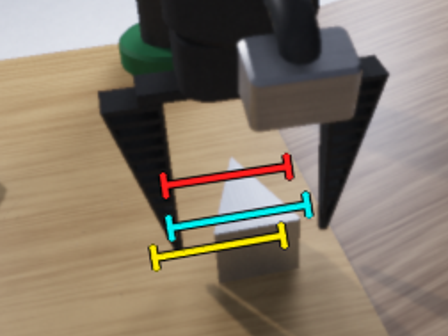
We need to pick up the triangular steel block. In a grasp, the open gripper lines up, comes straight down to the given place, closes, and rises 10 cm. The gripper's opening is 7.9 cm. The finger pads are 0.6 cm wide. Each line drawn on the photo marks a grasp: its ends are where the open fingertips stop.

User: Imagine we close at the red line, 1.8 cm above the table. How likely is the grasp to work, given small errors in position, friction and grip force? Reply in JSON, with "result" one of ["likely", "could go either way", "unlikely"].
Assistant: {"result": "unlikely"}
